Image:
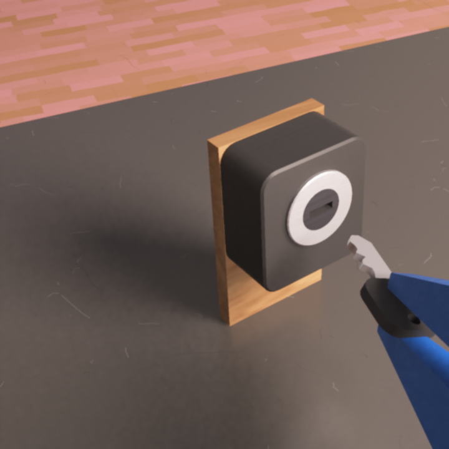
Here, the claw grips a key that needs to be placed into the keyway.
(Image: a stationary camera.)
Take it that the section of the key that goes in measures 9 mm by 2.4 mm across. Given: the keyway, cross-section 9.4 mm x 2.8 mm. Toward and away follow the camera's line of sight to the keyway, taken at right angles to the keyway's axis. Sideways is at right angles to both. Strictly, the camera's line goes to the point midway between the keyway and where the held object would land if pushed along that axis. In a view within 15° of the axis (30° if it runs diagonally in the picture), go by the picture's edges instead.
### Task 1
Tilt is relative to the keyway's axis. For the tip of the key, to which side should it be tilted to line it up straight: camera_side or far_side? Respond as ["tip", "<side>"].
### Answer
["tip", "camera_side"]
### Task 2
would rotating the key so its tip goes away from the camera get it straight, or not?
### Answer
no
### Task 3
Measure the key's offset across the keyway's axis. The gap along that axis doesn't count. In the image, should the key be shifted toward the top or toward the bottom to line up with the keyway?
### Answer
Toward the top
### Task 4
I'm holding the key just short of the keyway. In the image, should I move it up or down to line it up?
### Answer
up
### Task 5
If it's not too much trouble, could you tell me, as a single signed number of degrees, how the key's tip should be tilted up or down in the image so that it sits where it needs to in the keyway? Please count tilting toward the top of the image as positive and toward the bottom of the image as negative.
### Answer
-16°
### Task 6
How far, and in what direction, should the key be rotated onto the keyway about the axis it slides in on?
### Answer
23 degrees counterclockwise
